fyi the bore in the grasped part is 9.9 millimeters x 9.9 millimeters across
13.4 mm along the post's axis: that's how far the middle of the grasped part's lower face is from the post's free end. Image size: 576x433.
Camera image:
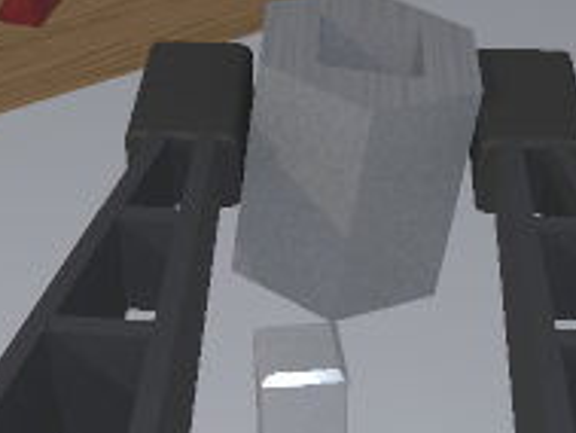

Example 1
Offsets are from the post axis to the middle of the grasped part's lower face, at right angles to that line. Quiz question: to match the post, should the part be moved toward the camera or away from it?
Toward it

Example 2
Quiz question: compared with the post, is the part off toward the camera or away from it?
Away from it

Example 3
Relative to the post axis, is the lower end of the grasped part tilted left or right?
left

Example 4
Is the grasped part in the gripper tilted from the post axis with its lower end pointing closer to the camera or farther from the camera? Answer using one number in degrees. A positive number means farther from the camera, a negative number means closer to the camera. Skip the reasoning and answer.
-2

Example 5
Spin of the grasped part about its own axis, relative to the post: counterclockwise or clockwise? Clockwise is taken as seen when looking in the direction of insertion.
clockwise

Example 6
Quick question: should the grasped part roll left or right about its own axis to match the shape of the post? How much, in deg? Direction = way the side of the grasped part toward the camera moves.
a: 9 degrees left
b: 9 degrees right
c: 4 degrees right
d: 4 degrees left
b

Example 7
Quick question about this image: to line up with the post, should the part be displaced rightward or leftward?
It should be displaced leftward.
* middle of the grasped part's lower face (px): (333, 249)
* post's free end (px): (299, 347)
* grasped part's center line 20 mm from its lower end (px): (363, 86)
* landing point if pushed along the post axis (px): (333, 342)
